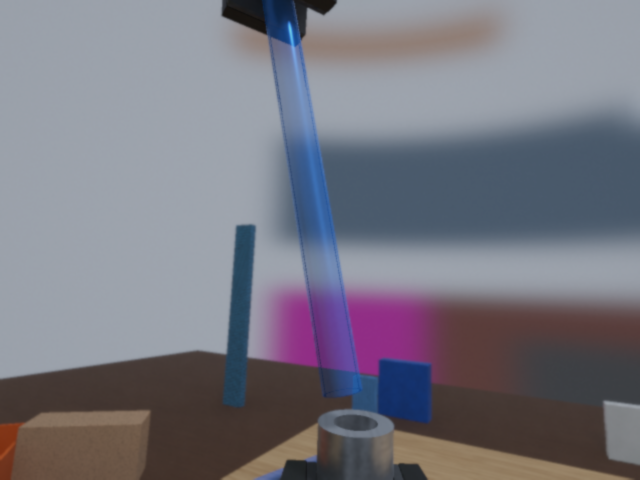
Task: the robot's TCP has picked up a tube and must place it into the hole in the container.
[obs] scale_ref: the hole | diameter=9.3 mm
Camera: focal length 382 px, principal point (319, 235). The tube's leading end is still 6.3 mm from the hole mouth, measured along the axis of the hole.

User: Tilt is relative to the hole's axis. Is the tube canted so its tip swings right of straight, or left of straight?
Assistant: Right

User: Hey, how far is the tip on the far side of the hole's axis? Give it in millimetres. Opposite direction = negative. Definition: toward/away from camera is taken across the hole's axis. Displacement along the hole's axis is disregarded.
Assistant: -2.0

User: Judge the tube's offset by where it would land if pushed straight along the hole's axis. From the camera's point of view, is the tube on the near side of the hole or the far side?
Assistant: The near side.

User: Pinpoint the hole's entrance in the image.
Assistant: (355, 422)

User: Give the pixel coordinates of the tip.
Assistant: (342, 392)

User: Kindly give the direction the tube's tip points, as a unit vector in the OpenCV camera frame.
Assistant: [0.16, 0.96, -0.22]

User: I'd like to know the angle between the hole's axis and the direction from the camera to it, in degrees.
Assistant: 71°

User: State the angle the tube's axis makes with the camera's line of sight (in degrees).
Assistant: 80°

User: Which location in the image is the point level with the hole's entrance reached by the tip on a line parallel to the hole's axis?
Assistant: (341, 424)
